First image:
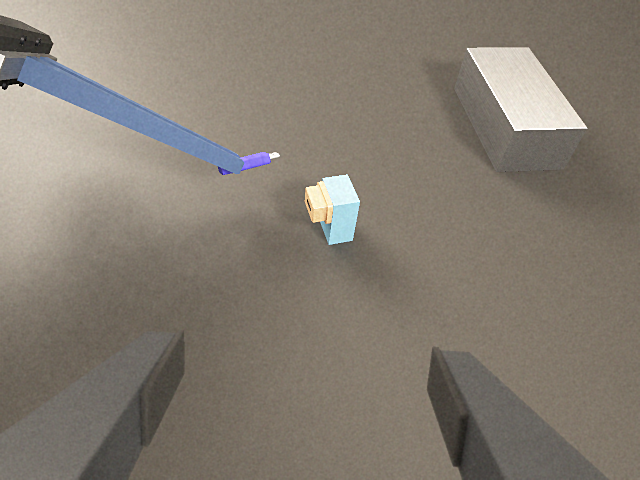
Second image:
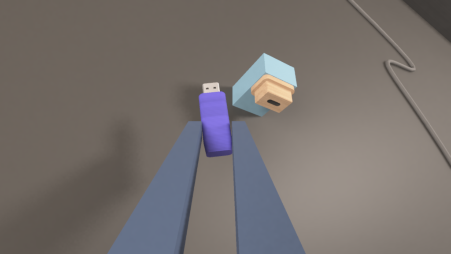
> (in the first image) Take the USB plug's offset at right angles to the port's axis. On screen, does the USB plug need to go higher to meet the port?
No
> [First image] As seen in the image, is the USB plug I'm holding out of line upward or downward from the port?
upward
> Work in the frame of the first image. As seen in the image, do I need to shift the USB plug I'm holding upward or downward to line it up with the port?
downward
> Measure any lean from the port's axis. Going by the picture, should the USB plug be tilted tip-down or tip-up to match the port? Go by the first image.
tip-down
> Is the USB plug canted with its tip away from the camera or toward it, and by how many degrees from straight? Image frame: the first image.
Tip away from the camera, 6.5°
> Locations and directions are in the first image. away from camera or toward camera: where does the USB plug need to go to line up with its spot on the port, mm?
toward camera, 28 mm
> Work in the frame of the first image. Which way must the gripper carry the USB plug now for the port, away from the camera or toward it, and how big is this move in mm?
Toward the camera, 28 mm.
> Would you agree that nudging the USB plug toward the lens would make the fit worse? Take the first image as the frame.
No
